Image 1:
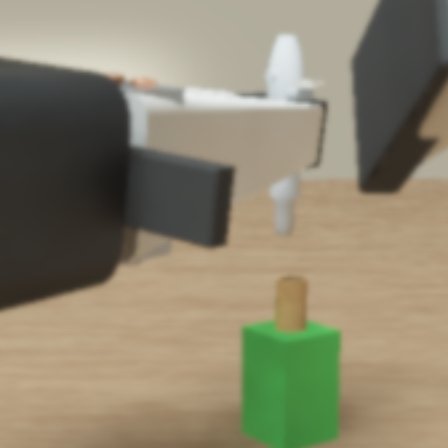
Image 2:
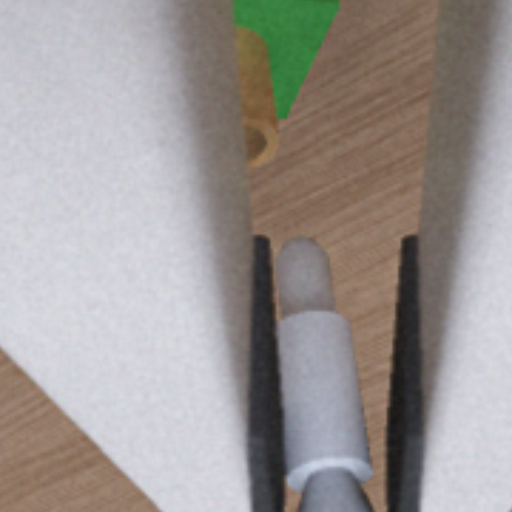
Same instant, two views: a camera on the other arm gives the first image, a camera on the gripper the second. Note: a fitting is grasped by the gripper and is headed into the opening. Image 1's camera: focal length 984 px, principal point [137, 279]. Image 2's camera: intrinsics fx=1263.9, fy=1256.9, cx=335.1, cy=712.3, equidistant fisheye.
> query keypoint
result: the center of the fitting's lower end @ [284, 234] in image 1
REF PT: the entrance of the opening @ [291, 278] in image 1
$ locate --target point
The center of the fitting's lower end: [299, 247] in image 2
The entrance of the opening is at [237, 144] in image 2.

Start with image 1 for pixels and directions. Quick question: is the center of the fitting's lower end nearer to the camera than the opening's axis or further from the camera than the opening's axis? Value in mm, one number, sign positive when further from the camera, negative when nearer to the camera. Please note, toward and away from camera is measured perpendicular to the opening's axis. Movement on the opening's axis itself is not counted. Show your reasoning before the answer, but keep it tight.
Image 1: tip at [284, 234], opening at [291, 278]
Image 2: tip at [299, 247], opening at [237, 144]
Let g be the gap along the axis, d the offset away from image 1's camera, and s the offset to the right in image 1
s ≈ -2.3 mm
In image 1 it looks 12.9 mm out along the axis: 0.98 g + 0.22 d = 12.9
In image 2 it looks 5.5 mm across the axis (right is positive): 0.51 d - 0.86 s = 5.5
Solving: g = 11.6 mm, d = 6.9 mm
=> 6.9
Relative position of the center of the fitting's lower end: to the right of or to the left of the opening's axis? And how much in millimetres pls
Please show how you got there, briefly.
Tip at [284, 234], opening at [291, 278]
Gap along the axis ≈ 11.7 mm
Pushed straight in, it lands at [283, 273]
Its miss has a component of 8.0 px to the left
Scale that way ≈ 3.46 px/mm
Offset = 8.0 / 3.46 = 2.3 mm
=> left, 2.3 mm
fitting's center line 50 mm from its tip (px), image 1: [286, 60]
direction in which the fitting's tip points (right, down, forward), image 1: [0.02, 0.98, 0.22]
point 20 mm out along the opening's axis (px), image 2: [253, 290]
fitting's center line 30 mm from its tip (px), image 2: [332, 493]
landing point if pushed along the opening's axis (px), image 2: [289, 166]
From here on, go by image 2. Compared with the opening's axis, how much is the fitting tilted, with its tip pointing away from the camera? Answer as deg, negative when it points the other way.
0
